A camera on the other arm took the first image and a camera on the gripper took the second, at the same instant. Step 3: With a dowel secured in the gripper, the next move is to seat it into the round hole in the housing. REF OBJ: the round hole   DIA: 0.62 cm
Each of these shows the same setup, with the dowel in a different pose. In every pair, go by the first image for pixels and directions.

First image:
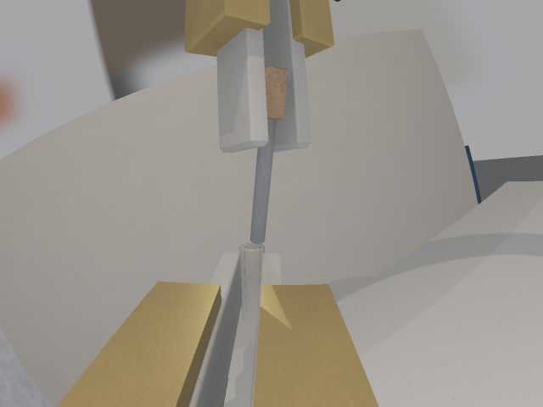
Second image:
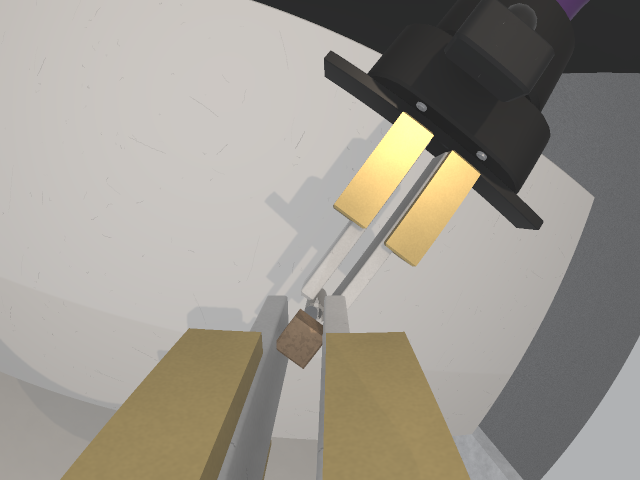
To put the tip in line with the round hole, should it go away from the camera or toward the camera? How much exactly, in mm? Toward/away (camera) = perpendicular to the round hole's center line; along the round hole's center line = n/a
0 mm
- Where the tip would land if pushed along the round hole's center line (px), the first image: (257, 246)
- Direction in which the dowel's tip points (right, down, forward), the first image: [-0.10, 0.95, 0.29]

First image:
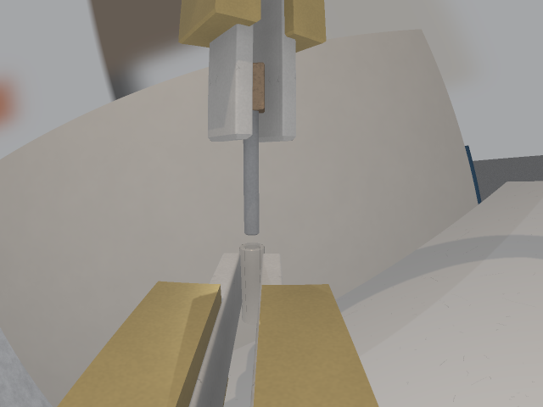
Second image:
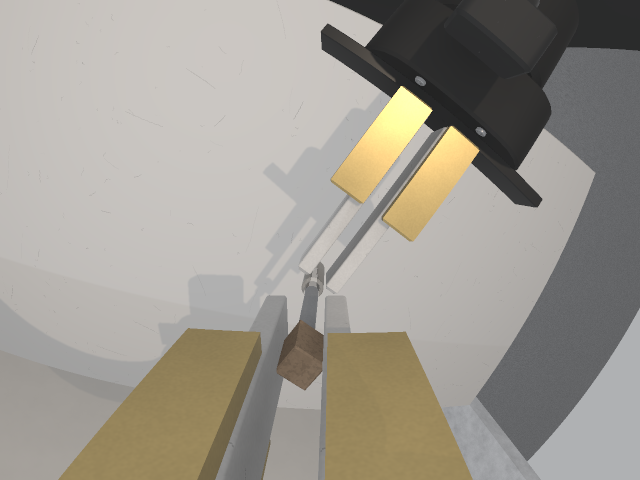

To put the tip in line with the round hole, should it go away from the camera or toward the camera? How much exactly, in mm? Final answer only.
0 mm
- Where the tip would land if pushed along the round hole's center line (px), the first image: (252, 246)
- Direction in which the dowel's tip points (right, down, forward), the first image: [0.00, 0.99, 0.16]

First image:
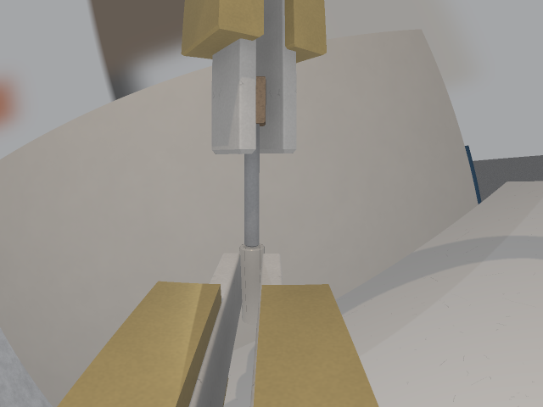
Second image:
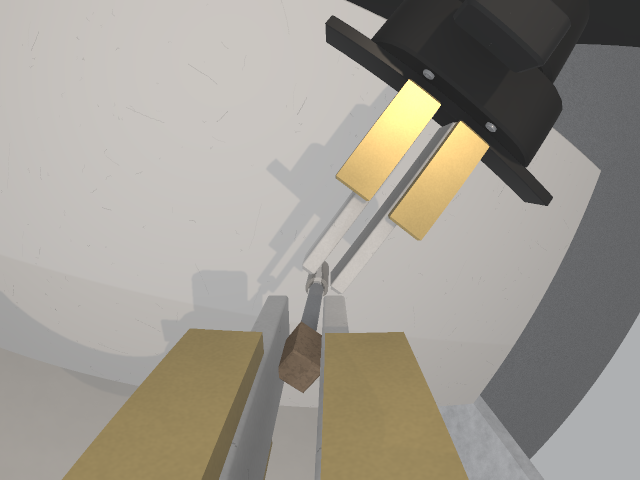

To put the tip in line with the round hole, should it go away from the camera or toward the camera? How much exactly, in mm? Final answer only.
0 mm
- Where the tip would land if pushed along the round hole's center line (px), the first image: (251, 246)
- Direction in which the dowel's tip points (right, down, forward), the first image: [-0.01, 0.99, 0.12]

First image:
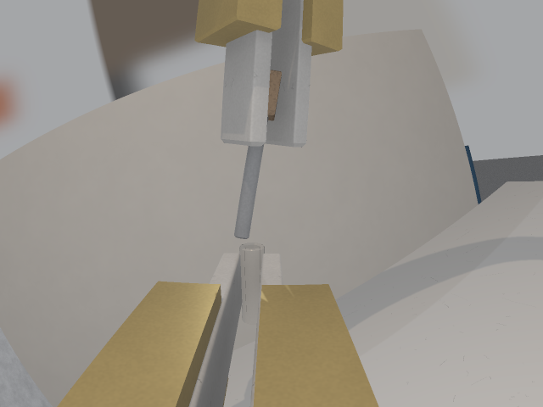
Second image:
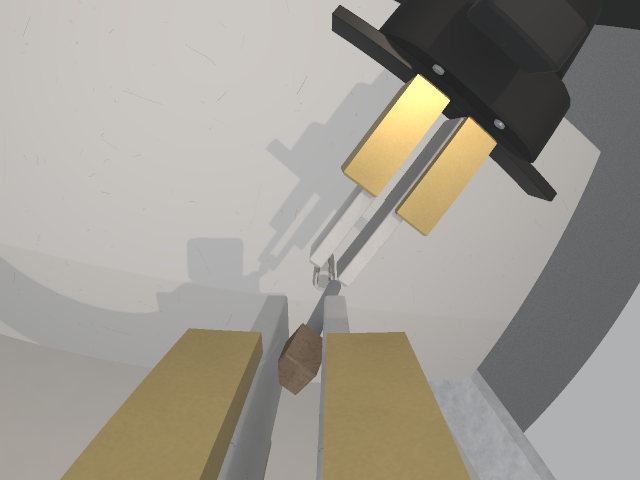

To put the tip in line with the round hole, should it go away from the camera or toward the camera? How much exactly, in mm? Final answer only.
Away, 2 mm
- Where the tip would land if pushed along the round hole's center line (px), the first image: (241, 248)
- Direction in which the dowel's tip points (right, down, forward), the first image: [-0.16, 0.99, 0.05]

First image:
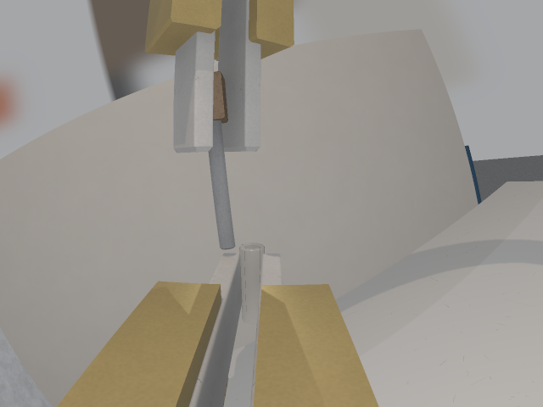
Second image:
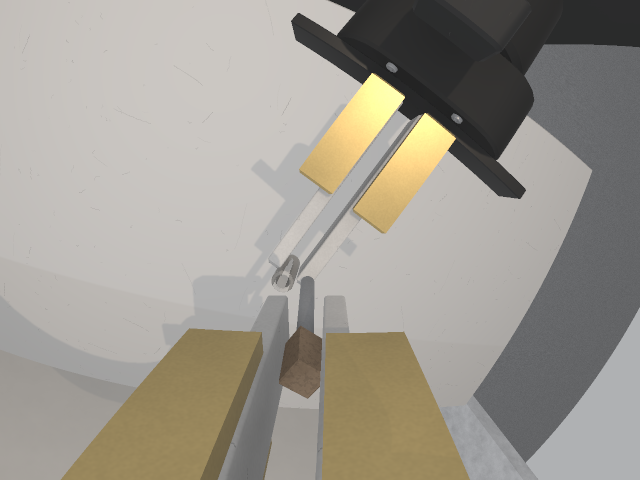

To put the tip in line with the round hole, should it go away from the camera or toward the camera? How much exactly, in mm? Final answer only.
Away, 6 mm
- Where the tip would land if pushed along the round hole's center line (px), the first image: (227, 251)
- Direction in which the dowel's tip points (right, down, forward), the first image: [0.11, 0.99, 0.08]
